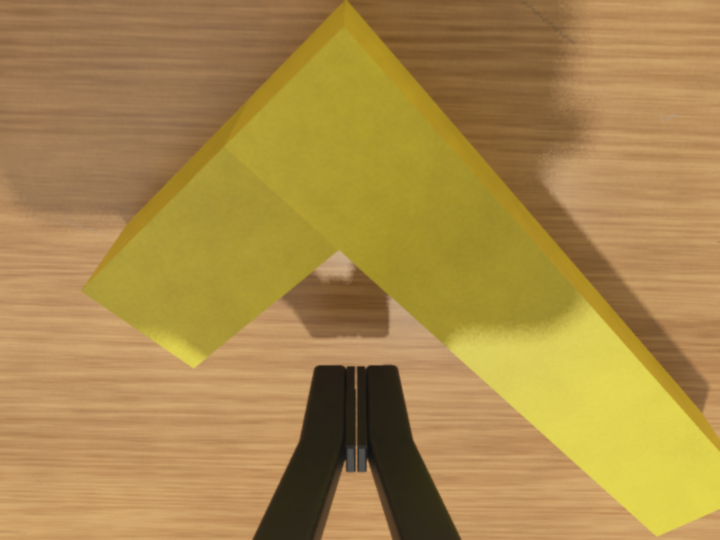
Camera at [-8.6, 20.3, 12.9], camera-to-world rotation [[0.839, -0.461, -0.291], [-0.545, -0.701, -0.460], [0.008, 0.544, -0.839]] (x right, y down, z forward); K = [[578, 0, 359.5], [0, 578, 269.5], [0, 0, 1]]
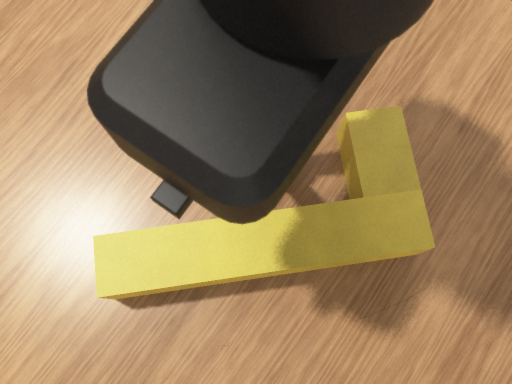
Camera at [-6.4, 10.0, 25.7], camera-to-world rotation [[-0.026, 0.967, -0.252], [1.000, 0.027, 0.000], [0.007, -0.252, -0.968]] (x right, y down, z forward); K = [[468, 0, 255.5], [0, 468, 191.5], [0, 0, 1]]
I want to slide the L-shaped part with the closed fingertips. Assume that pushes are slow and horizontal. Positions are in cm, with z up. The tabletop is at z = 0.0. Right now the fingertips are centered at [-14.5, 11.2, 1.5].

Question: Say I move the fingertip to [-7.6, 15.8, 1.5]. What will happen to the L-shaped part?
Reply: It slides, and turns clockwise by about 25° (seen from above).
